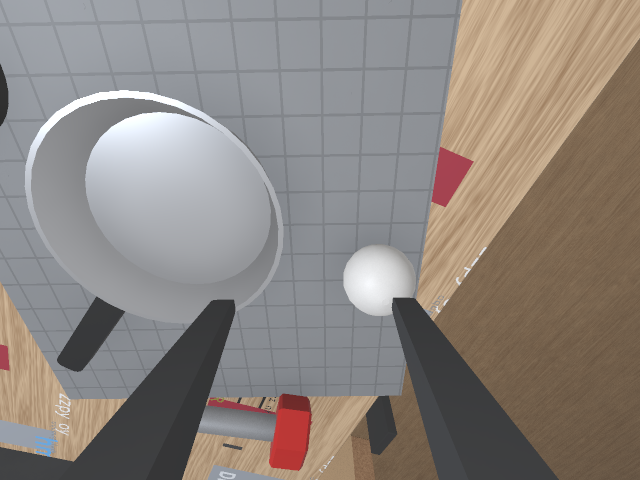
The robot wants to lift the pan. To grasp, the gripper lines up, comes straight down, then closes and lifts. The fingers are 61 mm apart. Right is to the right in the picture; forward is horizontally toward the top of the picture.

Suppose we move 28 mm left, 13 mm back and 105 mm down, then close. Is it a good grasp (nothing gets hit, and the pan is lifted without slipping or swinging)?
No
